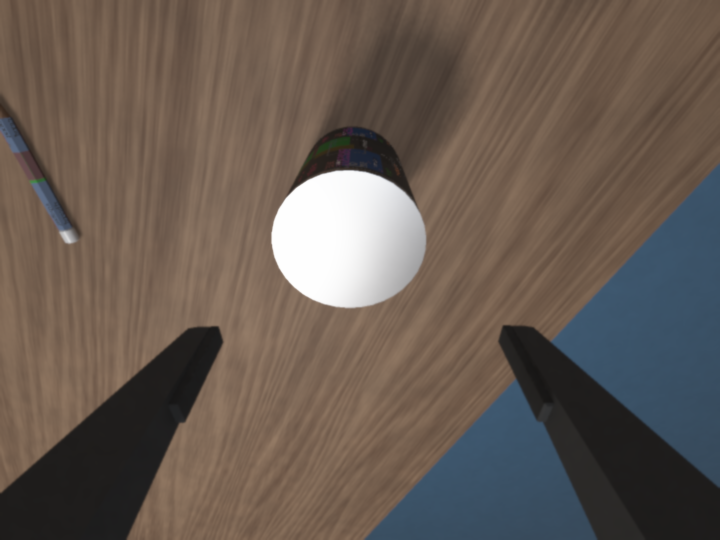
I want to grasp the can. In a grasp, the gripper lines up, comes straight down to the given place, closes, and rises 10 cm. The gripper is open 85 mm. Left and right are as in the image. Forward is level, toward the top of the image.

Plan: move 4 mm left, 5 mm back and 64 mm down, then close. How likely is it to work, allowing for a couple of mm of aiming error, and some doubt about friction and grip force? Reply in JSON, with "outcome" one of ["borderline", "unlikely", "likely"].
{"outcome": "unlikely"}

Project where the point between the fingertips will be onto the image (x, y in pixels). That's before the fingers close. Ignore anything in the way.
(352, 246)
